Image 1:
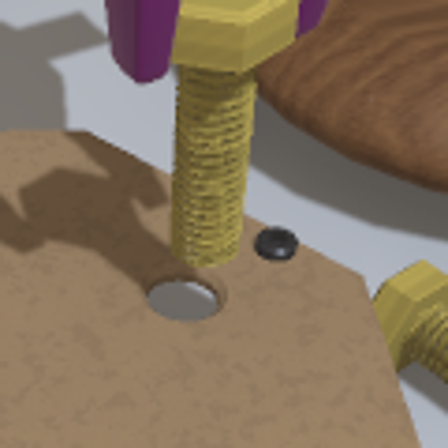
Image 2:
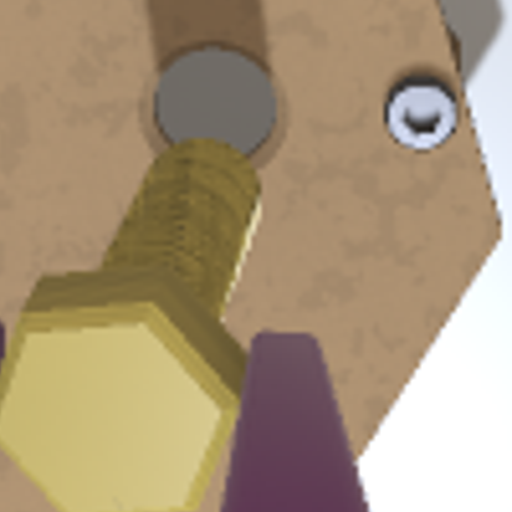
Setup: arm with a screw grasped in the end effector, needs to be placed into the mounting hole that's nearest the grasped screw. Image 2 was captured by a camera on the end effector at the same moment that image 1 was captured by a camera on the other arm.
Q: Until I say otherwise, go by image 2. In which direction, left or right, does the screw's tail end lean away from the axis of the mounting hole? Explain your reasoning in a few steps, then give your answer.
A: Leading end at (204,191)
30 mm back along its center line: (134,354)
If it were straight, that would be at (166,357)
The difference has a component of 31.8 px left
At about 14.38 px/mm, that's 31.8 / 14.38 = 2.2 mm
Its tail end leans asin(2.2 / 30) = 4° that way, so its leading end points right
Final answer: left

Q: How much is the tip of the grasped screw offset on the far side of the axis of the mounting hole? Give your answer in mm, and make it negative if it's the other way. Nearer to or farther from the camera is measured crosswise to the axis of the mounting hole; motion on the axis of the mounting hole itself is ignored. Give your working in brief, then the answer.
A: Image 2: leading end at (204,191), mounting hole at (213,113)
Image 1: leading end at (204,245), mounting hole at (183,291)
Let g be the gap along the axis, d the offset away from image 2's camera, and s the offset to the right in image 2
s ≈ 0.8 mm
In image 2 it looks 6.4 mm out along the axis: 0.36 g + 0.93 d - 0.01 s = 6.4
In image 1 it looks 6.5 mm out along the axis: 0.77 g - 0.57 d + 0.3 s = 6.5
Solving: g = 10.3 mm, d = 2.9 mm
Final answer: 2.9
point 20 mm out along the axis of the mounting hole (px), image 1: (199,175)
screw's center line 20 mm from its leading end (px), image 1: (213,122)
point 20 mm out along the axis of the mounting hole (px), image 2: (191,203)
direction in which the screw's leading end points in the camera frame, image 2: [0.02, -0.38, 0.92]
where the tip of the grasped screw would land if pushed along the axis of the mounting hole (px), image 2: (215,145)
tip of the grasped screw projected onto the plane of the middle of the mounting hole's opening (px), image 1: (196,302)

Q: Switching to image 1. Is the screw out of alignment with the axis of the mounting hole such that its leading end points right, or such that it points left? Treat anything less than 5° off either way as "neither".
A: neither
